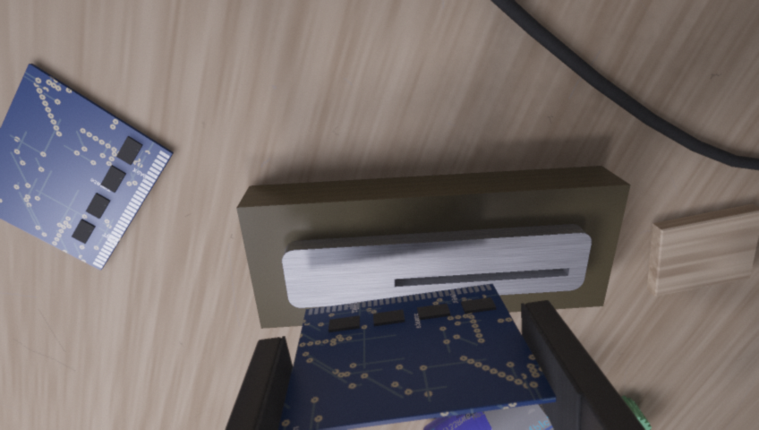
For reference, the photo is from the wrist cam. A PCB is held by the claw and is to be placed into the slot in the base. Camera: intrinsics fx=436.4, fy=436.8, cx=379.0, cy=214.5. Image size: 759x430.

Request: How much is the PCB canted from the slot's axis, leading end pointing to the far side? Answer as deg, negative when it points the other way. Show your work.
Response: If it were straight, the PCB would be seen about 37° from end-on
It's seen about 31° from end-on
Its rear end leans 37 - 31 = 6° to the near side, so its leading end points to the far side
So: 6

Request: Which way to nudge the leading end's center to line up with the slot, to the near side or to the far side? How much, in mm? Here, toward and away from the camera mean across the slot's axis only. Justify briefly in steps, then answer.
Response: Leading end at (399, 298), slot at (482, 277)
Gap along the axis ≈ 14.1 mm
Pushed straight in, it lands at (395, 274)
Its miss has a component of 26.3 px to the near side
Scale that way ≈ 2.23 px/mm
Offset = 26.3 / 2.23 = 11.8 mm
So: Far side, 11.8 mm

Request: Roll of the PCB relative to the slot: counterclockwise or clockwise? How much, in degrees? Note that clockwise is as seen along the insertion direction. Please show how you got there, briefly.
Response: Across its leading end, its midline runs from (309, 310) to (489, 285)
Matched to the slot, that would run from (308, 303) to (489, 292)
So it's rolled about 5° counterclockwise
So: Counterclockwise, 5°
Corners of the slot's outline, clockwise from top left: (394, 278), (569, 267), (568, 276), (394, 287)
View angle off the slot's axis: 37°
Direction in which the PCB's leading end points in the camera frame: [-0.03, -0.34, 0.94]
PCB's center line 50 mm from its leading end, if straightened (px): (417, 426)
